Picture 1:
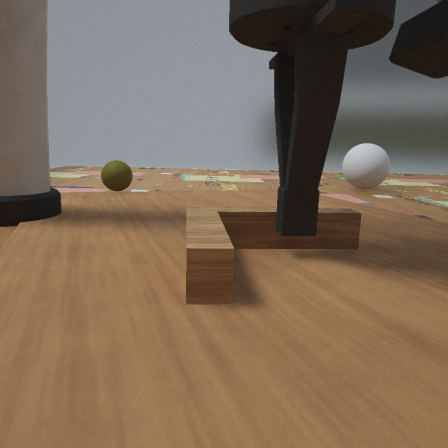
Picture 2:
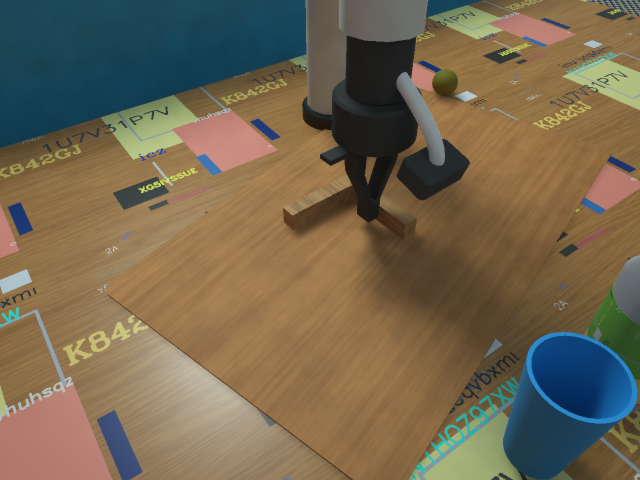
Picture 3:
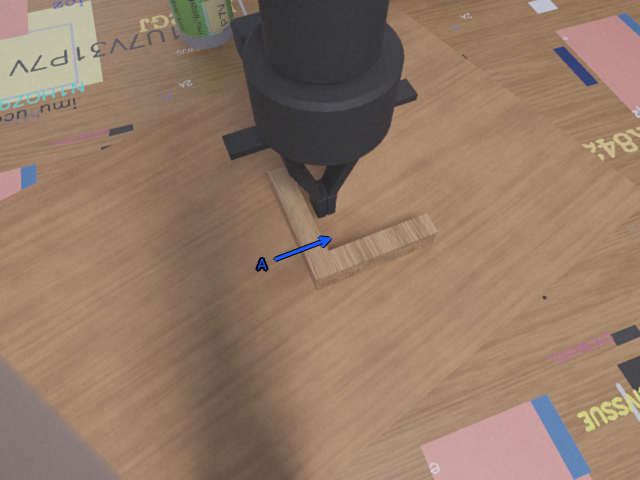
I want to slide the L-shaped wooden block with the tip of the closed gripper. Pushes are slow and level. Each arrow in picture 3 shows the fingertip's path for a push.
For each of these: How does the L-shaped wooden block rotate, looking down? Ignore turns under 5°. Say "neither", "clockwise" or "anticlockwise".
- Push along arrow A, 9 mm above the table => neither
